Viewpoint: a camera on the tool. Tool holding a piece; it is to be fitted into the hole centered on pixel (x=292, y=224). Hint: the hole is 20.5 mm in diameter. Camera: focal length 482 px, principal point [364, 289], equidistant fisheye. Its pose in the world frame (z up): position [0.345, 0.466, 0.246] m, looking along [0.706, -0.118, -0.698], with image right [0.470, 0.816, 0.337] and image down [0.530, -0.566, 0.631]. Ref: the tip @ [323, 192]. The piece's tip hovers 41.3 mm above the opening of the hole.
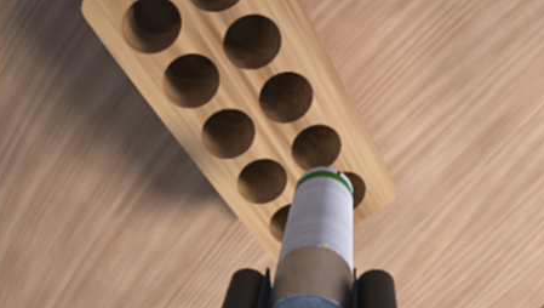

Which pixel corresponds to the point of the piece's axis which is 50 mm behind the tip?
[312, 286]
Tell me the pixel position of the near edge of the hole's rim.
[283, 206]
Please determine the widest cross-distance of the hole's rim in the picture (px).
48 px
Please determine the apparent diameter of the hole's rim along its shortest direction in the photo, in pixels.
39 px
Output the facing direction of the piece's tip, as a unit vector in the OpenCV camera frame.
[-0.02, -0.60, 0.80]
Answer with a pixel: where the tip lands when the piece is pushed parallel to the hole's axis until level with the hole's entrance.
[295, 142]
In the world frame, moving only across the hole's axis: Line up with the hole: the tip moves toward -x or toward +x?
+x
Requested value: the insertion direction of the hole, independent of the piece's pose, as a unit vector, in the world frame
[0.00, 0.00, -1.00]
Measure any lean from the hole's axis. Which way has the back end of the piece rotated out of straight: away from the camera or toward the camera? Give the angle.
Toward the camera, 11°
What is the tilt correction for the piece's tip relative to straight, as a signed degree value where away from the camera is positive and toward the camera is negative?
-11°
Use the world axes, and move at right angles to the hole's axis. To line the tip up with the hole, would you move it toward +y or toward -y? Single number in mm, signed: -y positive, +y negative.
22
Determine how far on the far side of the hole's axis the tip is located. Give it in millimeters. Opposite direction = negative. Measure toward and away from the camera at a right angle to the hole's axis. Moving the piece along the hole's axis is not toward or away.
-34
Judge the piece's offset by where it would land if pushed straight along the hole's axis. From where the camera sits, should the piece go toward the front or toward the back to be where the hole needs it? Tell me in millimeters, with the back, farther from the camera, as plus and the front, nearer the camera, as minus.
+34 mm
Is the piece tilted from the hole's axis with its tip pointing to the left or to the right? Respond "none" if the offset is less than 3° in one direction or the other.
Right
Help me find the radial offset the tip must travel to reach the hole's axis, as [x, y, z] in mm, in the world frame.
[30.3, -22.2, 0.0]
